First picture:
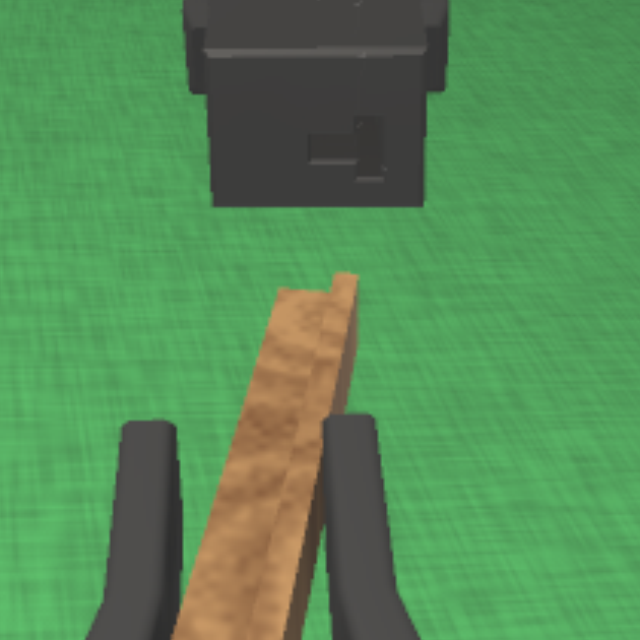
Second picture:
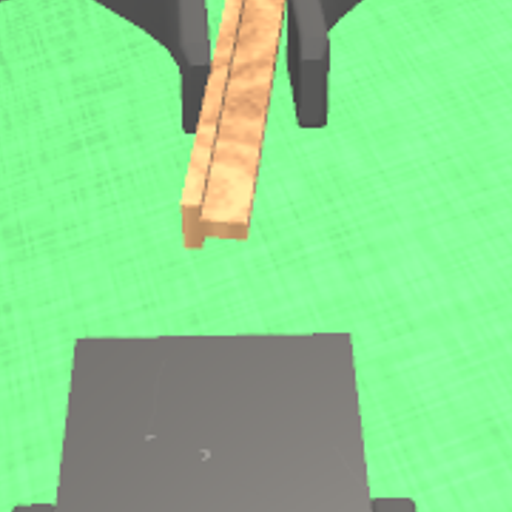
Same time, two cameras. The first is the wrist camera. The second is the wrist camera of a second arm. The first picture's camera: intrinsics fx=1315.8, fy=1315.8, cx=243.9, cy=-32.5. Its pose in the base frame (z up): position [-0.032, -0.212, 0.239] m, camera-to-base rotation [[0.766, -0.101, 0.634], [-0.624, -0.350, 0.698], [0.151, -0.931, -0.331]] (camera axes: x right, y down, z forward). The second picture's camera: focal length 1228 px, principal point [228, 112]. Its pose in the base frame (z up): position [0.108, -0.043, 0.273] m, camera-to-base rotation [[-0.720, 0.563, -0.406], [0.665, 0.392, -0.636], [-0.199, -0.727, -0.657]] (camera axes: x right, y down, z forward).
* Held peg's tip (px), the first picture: [319, 304]
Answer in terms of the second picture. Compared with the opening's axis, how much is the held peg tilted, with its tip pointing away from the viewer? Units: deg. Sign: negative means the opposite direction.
5.6
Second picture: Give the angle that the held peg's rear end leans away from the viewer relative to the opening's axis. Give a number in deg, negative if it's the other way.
-5.6
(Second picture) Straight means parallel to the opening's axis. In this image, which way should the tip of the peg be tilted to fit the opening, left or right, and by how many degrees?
Right, 8.0 degrees
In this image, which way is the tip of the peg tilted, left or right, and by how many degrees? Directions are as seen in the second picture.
Left, 8.0 degrees
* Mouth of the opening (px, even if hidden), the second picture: [181, 421]
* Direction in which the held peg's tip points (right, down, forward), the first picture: [0.19, -0.33, 0.93]
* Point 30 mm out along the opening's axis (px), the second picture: [186, 227]
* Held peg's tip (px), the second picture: [214, 229]
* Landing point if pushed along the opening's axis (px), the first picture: [318, 149]
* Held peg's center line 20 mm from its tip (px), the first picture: [287, 431]
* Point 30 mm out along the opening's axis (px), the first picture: [352, 307]
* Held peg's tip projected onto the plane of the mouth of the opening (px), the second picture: [214, 420]
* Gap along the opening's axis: 29.6 mm
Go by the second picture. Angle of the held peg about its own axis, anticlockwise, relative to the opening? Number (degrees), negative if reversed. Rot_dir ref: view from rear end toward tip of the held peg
0.0
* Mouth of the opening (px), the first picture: [346, 148]
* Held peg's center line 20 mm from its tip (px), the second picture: [235, 121]
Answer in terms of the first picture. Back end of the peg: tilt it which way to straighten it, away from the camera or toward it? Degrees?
Away from the camera, 5.4°
